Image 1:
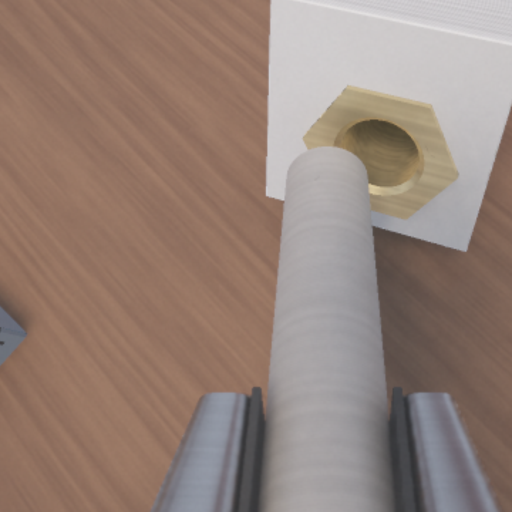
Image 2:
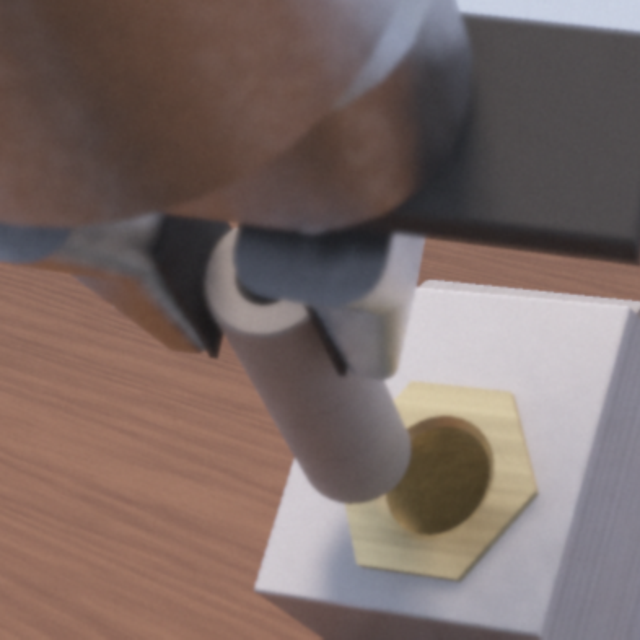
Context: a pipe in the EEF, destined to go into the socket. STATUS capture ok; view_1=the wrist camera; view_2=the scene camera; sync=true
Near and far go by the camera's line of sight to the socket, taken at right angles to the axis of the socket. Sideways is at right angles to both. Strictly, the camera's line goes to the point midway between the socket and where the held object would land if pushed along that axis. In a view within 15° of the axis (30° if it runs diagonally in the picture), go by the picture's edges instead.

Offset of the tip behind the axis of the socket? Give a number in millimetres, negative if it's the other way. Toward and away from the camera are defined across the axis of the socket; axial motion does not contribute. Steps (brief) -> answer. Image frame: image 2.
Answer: Image 2: tip at (355, 451), socket at (433, 477)
Image 1: tip at (327, 179), socket at (377, 157)
Let g be the gap along the axis, d the offset away from image 2's camera, and s the offset downward in image 2
s ≈ 3.9 mm
In image 2 it looks 10.3 mm out along the axis: 0.56 g + 0.83 d - 0.01 s = 10.3
In image 1 it looks 7.4 mm out along the axis: 0.6 g - 0.21 d + 0.77 s = 7.4
Solving: g = 9.5 mm, d = 6.1 mm
Final answer: 6.1
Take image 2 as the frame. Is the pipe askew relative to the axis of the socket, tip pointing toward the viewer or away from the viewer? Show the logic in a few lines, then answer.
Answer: Tip at (355, 451)
50 mm back along its center line: (284, 312)
If it were straight, that would be at (165, 297)
The difference has a component of 87.9 px toward the viewer
At about 6.45 px/mm, that's 87.9 / 6.45 = 13.6 mm
Its rear end leans asin(13.6 / 50) = 16° that way, so its tip points away from the viewer
Final answer: away
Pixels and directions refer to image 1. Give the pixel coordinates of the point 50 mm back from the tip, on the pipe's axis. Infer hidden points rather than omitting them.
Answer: (327, 445)
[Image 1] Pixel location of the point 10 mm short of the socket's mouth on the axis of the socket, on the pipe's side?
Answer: (364, 188)
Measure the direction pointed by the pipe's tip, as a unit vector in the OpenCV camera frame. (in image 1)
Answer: [0.00, -0.59, 0.81]
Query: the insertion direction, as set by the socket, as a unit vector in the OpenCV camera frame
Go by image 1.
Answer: [0.31, -0.55, 0.77]
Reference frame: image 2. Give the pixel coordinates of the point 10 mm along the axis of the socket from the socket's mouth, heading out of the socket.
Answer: (400, 450)
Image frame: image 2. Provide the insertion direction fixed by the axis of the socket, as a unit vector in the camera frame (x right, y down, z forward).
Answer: [0.47, 0.42, 0.77]
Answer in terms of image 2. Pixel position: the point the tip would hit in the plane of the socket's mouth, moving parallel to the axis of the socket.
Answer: (386, 476)
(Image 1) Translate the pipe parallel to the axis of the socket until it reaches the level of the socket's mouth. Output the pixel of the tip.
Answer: (342, 151)
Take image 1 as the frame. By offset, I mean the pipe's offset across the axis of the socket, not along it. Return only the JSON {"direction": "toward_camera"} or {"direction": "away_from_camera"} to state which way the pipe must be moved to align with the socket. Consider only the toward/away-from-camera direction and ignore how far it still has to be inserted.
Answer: {"direction": "toward_camera"}
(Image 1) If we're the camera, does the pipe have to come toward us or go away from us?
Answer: toward us
